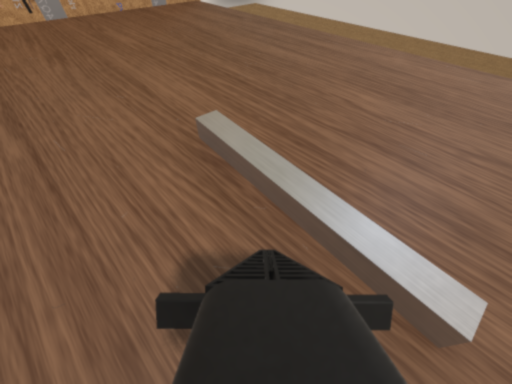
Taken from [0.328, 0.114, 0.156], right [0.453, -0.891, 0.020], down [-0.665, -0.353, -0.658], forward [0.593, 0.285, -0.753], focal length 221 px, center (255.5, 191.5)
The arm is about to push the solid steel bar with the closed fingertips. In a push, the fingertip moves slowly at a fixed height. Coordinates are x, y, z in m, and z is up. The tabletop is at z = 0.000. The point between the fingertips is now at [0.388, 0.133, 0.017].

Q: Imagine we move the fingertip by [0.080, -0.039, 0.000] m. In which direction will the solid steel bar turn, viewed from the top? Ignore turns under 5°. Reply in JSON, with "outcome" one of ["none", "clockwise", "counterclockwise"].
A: {"outcome": "counterclockwise"}
